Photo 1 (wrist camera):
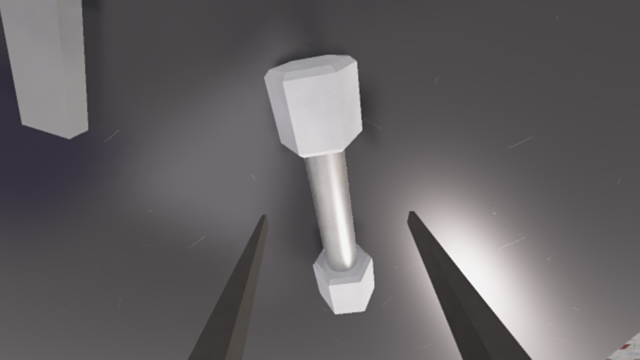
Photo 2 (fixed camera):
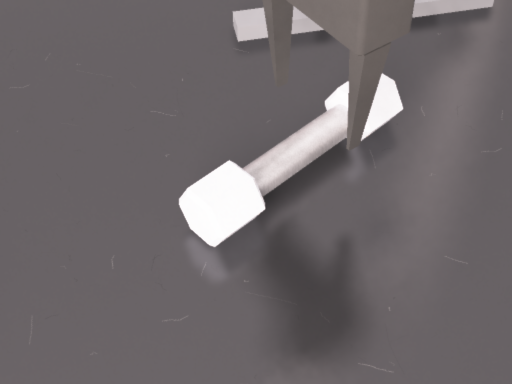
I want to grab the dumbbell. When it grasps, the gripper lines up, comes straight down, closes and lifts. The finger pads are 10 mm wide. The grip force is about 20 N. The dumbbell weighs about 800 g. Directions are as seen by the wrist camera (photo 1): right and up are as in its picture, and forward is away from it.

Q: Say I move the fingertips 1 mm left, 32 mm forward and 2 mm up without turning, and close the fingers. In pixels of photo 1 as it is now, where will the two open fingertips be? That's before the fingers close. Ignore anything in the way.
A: [275, 209] and [390, 206]

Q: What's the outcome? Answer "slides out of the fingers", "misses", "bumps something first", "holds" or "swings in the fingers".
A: holds

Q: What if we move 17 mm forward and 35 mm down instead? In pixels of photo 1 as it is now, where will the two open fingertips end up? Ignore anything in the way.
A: [272, 272] and [398, 269]

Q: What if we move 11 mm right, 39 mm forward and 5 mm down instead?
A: [293, 217] and [404, 214]

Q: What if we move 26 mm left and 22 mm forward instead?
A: [233, 214] and [355, 211]

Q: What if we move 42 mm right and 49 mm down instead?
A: [343, 309] and [484, 305]

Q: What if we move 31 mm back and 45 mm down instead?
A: [252, 334] and [432, 329]

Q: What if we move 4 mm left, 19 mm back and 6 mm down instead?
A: [250, 239] and [412, 235]

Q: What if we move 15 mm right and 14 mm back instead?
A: [292, 224] and [448, 220]
